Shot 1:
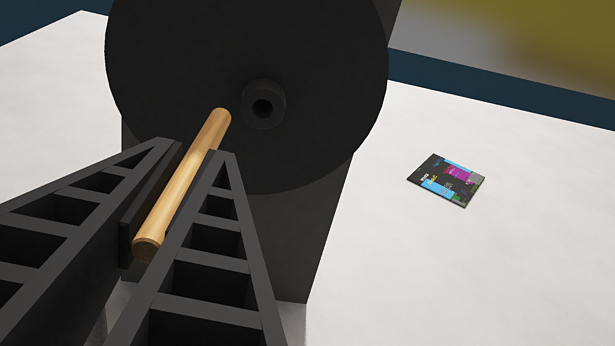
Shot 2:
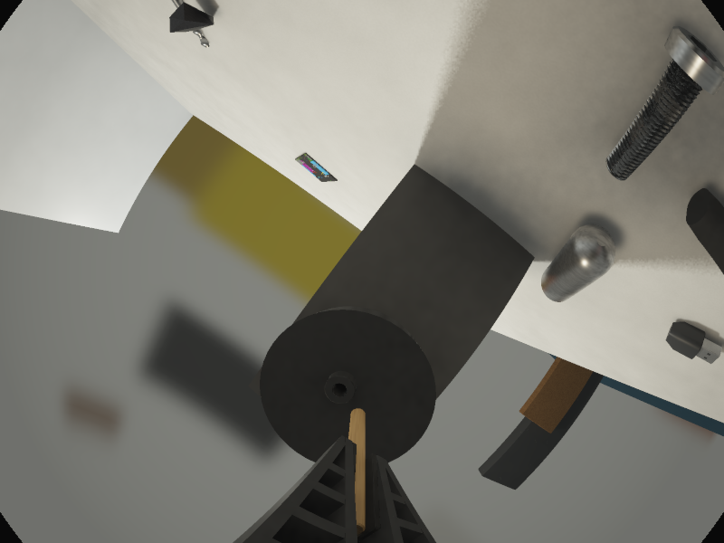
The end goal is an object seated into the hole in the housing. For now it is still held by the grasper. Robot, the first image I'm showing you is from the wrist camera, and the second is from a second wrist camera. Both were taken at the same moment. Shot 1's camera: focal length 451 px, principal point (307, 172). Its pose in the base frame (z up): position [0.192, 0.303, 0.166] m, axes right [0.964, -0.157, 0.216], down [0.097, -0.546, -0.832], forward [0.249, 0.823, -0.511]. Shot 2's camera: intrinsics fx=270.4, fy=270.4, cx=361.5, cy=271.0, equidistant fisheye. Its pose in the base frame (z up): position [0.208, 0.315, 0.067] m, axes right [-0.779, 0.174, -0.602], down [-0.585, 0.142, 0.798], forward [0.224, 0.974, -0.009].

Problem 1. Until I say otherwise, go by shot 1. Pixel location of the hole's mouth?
(262, 109)

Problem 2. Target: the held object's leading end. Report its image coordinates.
(221, 116)

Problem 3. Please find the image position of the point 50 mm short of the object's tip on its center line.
(158, 230)

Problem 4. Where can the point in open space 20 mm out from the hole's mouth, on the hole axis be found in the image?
(258, 141)

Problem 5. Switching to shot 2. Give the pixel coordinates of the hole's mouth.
(339, 390)

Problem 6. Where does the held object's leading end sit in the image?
(358, 413)

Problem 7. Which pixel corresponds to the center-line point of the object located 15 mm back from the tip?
(357, 434)

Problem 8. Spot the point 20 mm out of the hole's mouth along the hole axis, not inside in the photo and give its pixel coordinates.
(330, 409)

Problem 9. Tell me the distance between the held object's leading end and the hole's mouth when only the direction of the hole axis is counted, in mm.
10 mm

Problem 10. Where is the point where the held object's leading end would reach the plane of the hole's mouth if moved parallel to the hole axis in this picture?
(360, 404)

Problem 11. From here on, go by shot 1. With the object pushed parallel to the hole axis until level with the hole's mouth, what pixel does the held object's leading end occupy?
(225, 102)

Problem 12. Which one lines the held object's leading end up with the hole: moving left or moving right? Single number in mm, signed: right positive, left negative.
11

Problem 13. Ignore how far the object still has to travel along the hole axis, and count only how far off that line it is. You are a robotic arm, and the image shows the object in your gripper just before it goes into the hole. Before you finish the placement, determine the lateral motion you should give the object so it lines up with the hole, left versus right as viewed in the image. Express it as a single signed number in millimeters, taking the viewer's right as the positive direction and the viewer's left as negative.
+11 mm

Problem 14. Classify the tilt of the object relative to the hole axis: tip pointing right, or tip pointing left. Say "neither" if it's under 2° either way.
Right

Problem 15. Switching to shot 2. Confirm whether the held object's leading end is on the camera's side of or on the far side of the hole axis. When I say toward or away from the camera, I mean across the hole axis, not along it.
Far side

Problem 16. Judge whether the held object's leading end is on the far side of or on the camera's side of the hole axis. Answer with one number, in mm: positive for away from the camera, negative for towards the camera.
4
